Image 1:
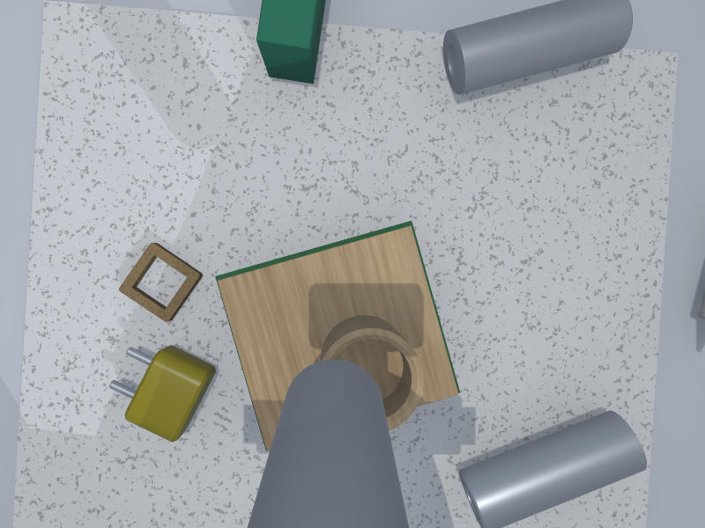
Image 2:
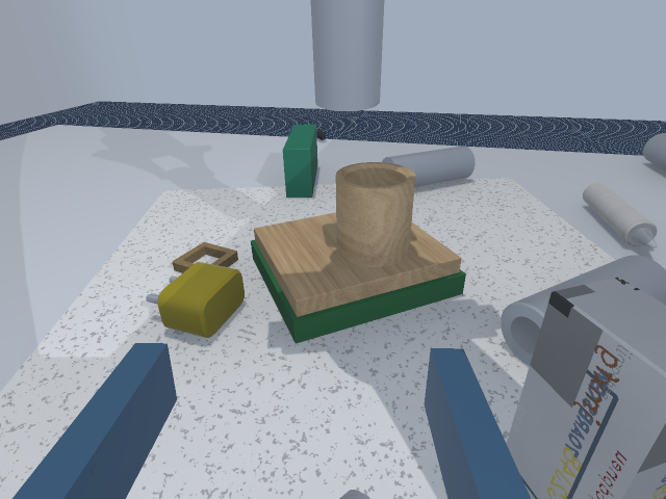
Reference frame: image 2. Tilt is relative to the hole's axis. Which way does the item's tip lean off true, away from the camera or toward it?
Away

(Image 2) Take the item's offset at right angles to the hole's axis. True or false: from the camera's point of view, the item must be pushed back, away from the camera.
True

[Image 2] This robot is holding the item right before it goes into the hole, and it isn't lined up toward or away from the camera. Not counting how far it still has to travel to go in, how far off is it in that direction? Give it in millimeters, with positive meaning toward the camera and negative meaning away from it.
+1.6 mm

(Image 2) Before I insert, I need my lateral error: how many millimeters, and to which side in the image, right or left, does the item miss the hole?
15.0 mm, left
